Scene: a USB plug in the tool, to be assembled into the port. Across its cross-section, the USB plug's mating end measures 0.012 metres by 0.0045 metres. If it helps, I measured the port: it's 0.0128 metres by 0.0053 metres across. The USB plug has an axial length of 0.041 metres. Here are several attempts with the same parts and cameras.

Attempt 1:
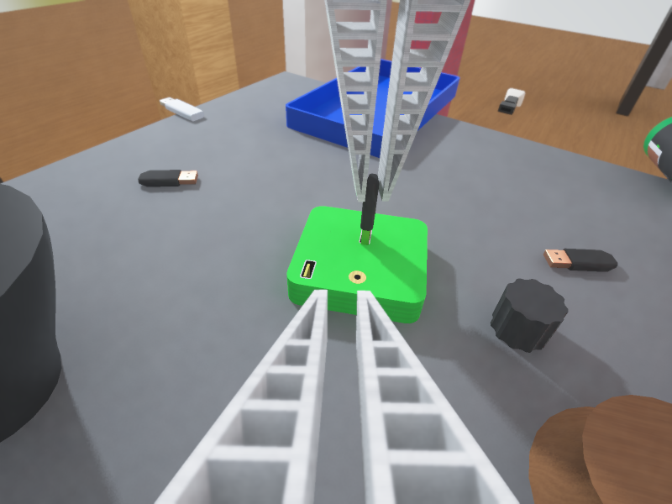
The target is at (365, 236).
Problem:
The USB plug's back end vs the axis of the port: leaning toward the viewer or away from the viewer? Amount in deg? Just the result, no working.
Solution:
0°
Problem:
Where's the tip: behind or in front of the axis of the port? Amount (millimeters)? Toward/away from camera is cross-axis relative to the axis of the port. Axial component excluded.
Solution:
2.2 mm in front
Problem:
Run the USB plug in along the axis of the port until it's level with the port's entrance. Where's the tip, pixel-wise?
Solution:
(365, 238)
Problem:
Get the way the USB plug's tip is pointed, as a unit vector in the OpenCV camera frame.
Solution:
[-0.04, 0.73, 0.68]
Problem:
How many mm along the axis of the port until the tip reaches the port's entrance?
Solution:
0.1 mm

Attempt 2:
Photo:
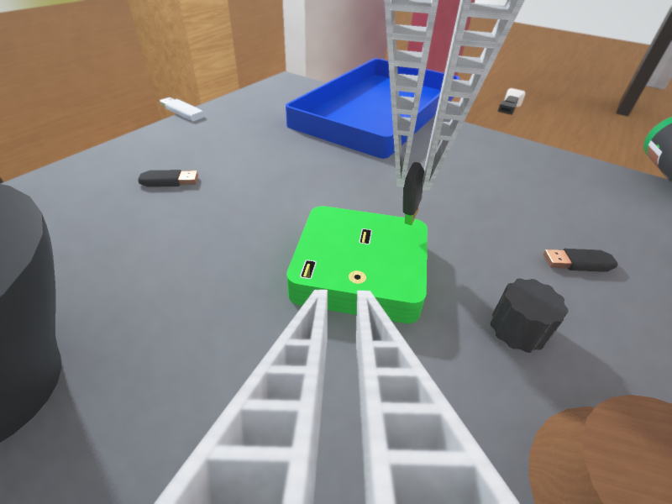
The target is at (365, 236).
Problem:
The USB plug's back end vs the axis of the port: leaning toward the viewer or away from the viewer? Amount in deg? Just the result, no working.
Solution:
18° toward
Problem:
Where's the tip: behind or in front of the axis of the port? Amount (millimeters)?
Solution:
12.2 mm behind
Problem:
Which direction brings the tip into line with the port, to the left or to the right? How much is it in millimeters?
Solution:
24.9 mm left
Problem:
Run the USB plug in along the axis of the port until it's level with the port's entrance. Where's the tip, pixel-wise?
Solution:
(408, 230)
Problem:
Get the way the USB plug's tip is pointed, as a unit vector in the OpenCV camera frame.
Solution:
[0.14, 0.50, 0.85]
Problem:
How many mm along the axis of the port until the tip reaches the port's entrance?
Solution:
10.2 mm

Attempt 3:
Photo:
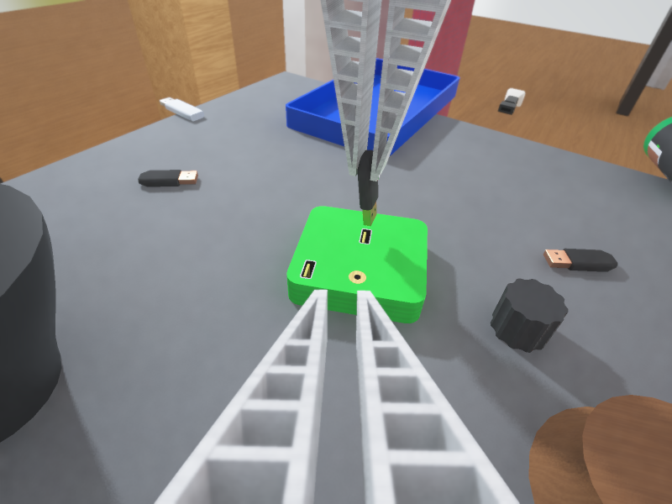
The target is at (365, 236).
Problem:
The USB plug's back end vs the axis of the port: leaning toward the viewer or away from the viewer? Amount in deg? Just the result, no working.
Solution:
0°
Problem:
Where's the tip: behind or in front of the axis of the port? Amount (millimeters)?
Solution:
0.1 mm in front
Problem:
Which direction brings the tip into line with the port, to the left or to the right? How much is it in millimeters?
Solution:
1.5 mm left
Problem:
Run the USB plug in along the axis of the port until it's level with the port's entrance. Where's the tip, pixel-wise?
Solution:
(368, 236)
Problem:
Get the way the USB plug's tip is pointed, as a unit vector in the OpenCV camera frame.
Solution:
[0.10, 0.74, 0.66]
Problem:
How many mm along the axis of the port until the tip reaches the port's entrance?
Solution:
12.8 mm

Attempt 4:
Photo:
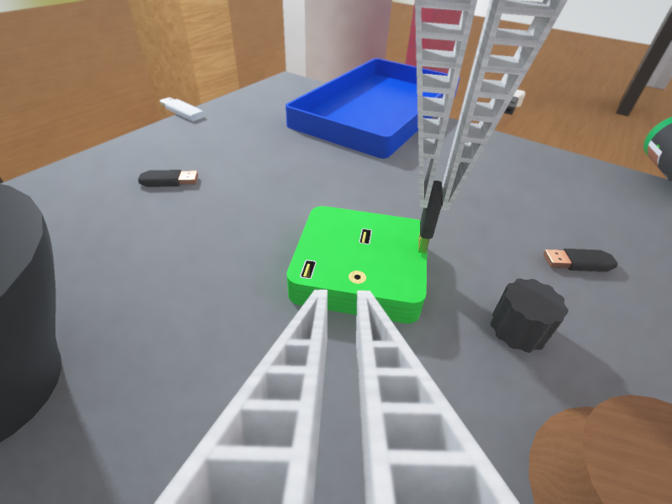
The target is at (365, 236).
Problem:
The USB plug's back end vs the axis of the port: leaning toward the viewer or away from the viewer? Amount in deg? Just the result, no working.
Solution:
0°
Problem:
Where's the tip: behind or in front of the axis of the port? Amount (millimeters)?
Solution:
1.9 mm in front
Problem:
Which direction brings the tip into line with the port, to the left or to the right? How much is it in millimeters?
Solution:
33.4 mm left
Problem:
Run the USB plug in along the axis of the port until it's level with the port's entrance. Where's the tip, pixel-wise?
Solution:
(421, 248)
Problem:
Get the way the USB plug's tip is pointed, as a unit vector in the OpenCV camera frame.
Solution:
[-0.04, 0.73, 0.68]
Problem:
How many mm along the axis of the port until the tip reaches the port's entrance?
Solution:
1.6 mm

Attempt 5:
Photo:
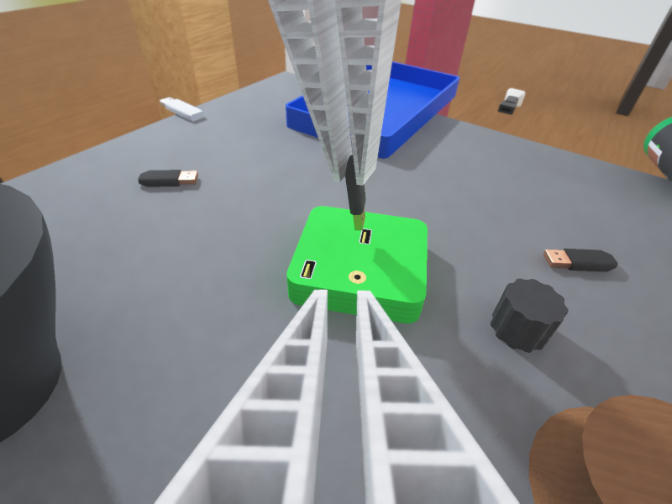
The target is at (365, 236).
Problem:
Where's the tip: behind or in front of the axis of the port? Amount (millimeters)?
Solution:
3.2 mm in front
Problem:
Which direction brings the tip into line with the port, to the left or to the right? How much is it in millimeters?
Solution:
4.0 mm right
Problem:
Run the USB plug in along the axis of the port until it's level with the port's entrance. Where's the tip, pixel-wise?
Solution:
(358, 239)
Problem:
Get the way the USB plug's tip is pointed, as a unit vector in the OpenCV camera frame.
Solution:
[0.13, 0.74, 0.66]
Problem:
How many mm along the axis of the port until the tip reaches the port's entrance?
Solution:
11.3 mm

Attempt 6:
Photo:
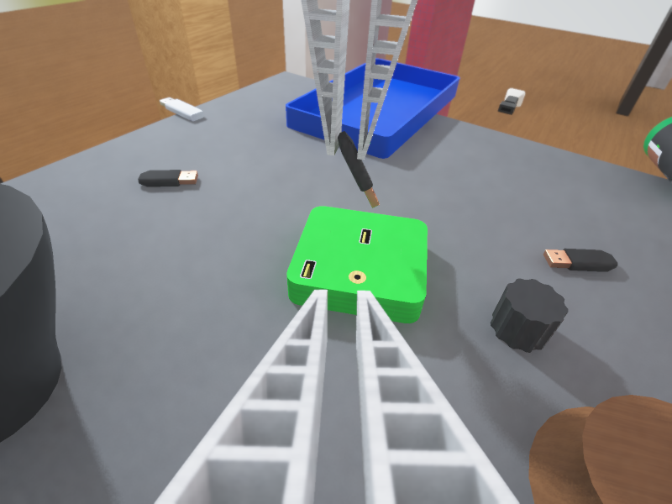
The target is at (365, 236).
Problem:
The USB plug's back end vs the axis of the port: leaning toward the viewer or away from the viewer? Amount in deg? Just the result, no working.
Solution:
1° away
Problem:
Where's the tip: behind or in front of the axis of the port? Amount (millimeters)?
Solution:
1.2 mm in front
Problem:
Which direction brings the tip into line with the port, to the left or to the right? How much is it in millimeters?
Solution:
2.4 mm left
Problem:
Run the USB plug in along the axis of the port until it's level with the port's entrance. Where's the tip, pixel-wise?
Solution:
(369, 238)
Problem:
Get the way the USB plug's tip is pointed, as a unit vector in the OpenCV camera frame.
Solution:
[0.44, 0.71, 0.55]
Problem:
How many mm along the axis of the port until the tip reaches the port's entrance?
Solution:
26.3 mm

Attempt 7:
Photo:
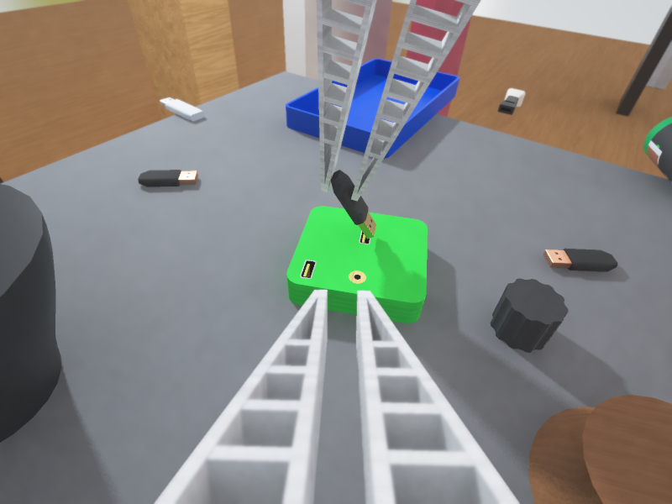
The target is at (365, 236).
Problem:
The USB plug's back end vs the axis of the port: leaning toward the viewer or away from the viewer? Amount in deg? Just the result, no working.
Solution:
3° away
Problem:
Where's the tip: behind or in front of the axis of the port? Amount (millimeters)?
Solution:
1.9 mm in front
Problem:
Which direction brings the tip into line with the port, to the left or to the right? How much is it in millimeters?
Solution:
3.4 mm left
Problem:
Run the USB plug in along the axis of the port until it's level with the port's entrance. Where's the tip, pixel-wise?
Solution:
(371, 239)
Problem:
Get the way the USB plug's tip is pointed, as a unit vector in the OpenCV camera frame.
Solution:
[0.52, 0.70, 0.49]
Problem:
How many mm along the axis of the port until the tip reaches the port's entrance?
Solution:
5.6 mm

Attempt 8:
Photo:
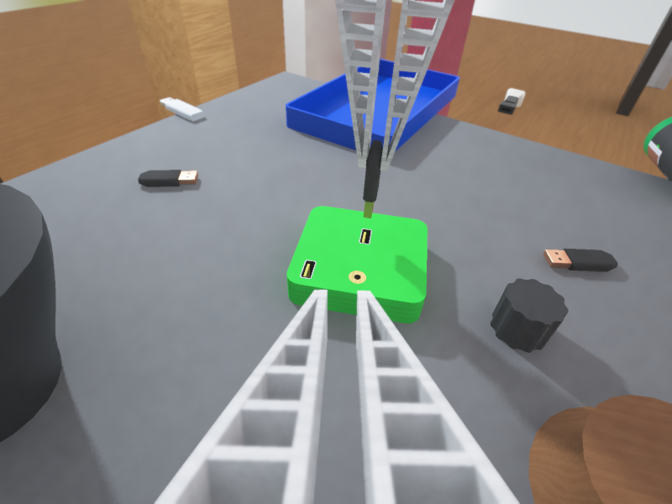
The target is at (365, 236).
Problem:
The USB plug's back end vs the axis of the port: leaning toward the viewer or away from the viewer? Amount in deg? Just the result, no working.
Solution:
0°
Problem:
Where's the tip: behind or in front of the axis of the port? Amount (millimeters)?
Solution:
0.0 mm
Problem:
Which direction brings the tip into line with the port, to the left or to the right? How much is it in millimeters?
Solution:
0.0 mm
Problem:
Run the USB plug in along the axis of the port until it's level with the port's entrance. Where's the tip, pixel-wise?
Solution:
(365, 236)
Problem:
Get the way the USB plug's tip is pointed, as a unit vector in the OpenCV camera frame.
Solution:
[-0.04, 0.73, 0.68]
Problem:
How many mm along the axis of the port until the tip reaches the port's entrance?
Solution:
18.0 mm
